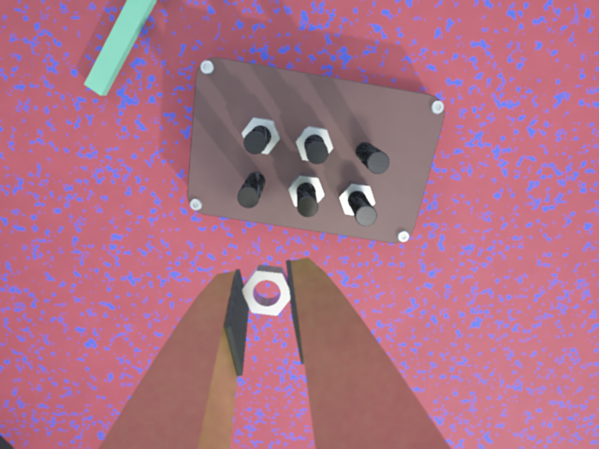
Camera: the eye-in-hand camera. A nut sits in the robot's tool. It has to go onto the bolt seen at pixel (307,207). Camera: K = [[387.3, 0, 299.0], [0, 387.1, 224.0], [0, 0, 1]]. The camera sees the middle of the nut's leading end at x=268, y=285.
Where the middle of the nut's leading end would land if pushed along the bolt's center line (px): x=273, y=253
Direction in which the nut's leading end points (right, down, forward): [-0.01, -0.19, 0.98]
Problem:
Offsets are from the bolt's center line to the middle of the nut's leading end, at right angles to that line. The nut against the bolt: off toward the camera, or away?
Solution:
away
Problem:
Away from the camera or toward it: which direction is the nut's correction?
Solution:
Toward the camera.
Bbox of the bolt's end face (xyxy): [296, 196, 318, 217]
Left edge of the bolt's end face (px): x=296, y=206
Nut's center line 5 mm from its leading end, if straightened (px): x=267, y=291
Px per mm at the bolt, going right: 2.3
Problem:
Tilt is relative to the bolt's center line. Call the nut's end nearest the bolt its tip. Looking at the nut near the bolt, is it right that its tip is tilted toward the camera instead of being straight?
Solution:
No
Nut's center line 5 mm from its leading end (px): x=267, y=289
